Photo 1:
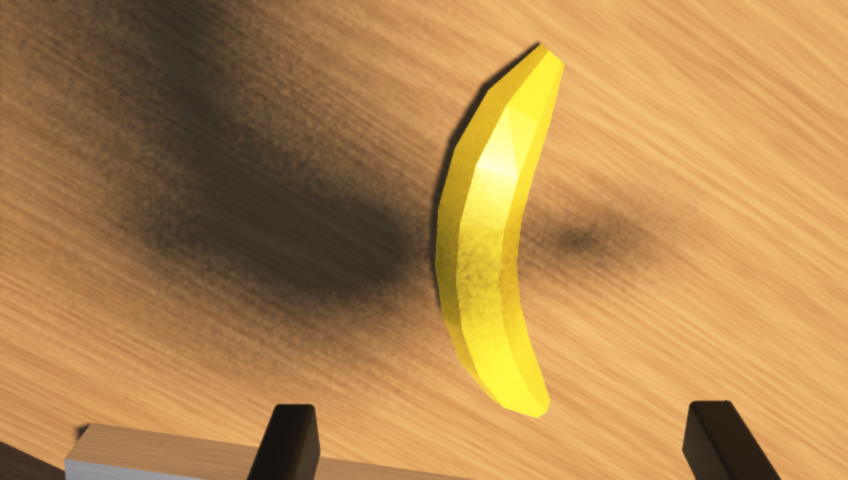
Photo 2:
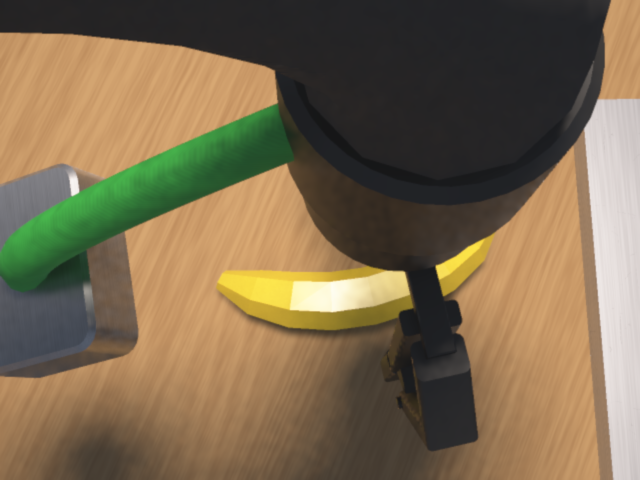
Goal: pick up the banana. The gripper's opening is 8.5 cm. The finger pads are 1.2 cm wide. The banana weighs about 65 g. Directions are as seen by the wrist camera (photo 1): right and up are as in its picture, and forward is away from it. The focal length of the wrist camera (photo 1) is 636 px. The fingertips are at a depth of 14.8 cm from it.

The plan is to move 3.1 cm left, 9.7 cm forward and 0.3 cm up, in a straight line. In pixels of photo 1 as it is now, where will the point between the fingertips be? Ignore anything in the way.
(389, 344)

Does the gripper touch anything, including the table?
Yes.

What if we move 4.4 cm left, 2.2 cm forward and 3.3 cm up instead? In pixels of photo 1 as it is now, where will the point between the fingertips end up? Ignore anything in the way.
(324, 281)

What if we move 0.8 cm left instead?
(466, 427)
